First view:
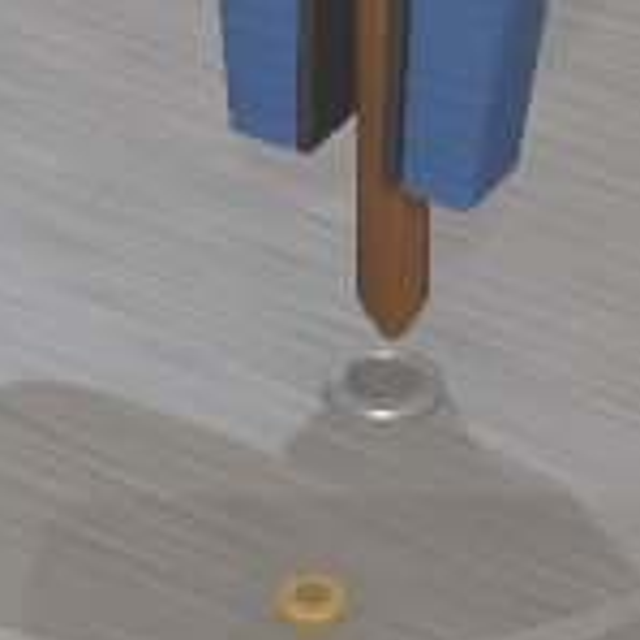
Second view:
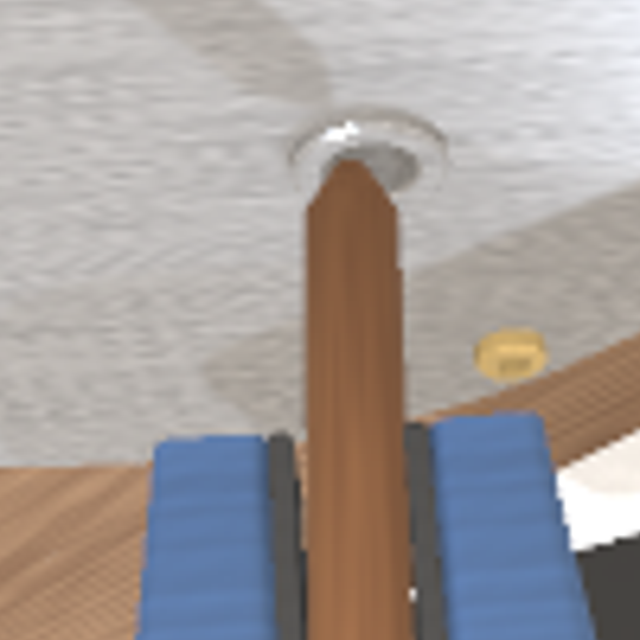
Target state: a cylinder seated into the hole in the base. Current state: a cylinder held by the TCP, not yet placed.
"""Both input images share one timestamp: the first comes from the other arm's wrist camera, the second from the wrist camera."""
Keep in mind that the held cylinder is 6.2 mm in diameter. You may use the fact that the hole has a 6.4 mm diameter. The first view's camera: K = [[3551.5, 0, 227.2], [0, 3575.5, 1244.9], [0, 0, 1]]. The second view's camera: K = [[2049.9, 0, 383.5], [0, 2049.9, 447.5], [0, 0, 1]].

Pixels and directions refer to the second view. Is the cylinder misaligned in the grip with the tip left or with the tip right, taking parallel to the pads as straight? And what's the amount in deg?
2.5 deg right
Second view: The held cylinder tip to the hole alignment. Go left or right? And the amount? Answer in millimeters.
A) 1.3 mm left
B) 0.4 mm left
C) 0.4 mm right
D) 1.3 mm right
D
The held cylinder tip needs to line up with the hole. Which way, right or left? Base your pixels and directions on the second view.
Right
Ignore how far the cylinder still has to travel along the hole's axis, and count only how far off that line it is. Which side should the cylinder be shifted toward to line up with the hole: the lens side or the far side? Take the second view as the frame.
the far side
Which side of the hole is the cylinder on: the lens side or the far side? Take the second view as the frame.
the lens side
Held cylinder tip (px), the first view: (392, 332)
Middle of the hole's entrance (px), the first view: (383, 376)
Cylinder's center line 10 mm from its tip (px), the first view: (393, 231)
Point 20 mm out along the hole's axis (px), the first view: (392, 175)
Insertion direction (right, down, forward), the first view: [0.00, 0.64, 0.77]
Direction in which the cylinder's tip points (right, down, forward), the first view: [0.03, 0.66, 0.75]
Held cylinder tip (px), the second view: (350, 167)
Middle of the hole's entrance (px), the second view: (370, 173)
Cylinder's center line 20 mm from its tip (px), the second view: (356, 446)
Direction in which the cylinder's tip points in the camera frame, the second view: [-0.03, -0.90, 0.43]
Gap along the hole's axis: 1.8 mm
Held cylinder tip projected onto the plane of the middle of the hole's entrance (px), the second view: (348, 143)
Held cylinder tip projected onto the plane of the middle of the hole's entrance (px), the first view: (392, 349)
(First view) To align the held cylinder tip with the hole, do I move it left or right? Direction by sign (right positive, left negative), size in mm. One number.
-0.7
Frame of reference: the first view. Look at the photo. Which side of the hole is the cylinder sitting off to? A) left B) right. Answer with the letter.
B
